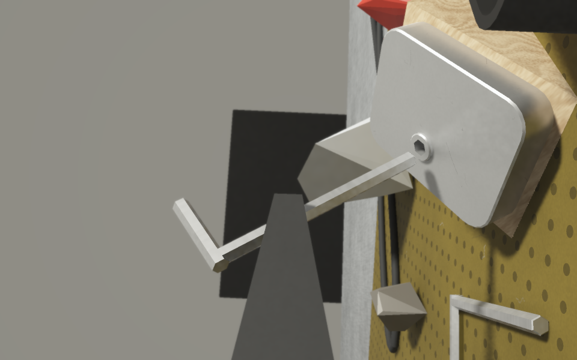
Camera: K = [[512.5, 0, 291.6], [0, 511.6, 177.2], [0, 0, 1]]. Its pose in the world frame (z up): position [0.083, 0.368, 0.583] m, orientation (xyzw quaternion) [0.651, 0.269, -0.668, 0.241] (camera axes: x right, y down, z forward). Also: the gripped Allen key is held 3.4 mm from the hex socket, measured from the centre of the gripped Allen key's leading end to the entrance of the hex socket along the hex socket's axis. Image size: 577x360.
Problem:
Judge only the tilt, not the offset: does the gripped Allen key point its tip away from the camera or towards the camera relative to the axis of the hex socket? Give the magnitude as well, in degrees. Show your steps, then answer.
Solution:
If it were straight, the gripped Allen key would be seen about 54° from end-on
It's seen about 57° from end-on
Its tail end leans 57 - 54 = 3° away from the camera, so its tip points towards the camera
So: Towards, 3°
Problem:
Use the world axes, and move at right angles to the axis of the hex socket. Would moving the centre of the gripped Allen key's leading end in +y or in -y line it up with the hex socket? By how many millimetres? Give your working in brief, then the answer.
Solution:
Move down in the image ≈ -2.2 mm, along [0.64, -0.65, -0.41]
Move away from the camera ≈ -1.3 mm, along [-0.55, -0.76, 0.35]
y: -2.2 × -0.65 + -1.3 × -0.76 = 2.4 mm
So: +y, 2.4 mm
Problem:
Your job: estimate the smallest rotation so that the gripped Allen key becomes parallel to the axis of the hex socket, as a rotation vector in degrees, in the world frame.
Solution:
[-4, -2, 3]
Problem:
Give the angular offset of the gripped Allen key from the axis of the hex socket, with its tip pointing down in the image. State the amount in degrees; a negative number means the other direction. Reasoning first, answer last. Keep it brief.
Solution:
Tip at (411, 158)
50 mm back along its center line: (267, 233)
If it were straight, that would be at (262, 217)
The difference has a component of 16.1 px down in the image
At about 3.82 px/mm, that's 16.1 / 3.82 = 4.2 mm
Its tail end leans asin(4.2 / 50) = 5° that way, so its tip points up in the image
So: -5
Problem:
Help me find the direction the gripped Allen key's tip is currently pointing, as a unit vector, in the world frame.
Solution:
[-0.57, 0.09, -0.82]
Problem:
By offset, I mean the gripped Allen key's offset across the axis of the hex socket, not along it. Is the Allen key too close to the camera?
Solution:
No.
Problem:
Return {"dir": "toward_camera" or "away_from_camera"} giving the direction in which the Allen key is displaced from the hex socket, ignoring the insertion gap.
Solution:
{"dir": "away_from_camera"}
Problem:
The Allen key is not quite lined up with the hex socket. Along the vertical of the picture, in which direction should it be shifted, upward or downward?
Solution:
Upward
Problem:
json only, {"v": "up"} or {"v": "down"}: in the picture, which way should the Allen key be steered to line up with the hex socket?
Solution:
{"v": "up"}
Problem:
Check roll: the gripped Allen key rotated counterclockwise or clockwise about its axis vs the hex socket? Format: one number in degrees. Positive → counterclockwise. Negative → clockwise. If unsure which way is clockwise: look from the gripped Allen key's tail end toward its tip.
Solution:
0
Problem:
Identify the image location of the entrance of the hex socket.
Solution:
(419, 147)
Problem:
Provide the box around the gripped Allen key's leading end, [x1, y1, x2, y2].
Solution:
[405, 151, 416, 165]
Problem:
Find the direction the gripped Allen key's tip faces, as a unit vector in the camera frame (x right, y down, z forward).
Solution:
[0.84, -0.41, 0.35]
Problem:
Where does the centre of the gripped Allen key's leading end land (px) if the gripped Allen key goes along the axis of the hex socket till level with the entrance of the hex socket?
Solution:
(419, 155)
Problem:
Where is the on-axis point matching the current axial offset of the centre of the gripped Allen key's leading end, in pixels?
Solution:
(410, 151)
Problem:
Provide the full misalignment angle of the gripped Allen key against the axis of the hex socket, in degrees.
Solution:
5°
